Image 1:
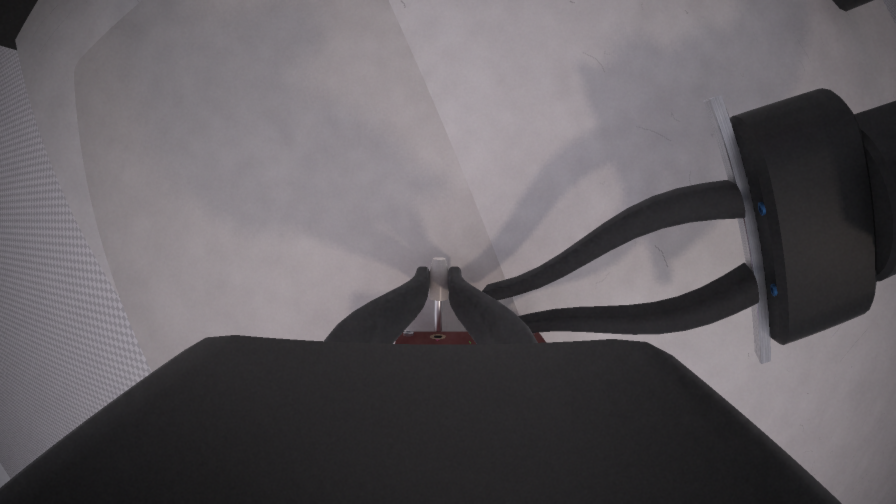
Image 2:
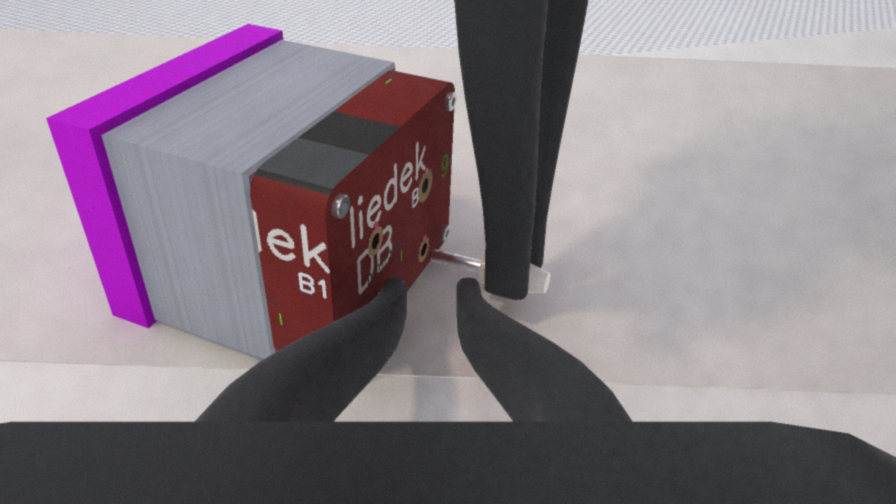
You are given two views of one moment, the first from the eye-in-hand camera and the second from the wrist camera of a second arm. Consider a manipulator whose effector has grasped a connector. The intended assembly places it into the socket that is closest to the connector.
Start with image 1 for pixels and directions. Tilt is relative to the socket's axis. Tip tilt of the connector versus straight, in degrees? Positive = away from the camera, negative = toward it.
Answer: +4°
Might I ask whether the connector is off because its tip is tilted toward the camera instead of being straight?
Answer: No
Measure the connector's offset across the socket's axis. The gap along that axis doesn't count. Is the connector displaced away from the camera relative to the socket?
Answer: Yes
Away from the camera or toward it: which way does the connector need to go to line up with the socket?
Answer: toward
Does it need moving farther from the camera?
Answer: No.
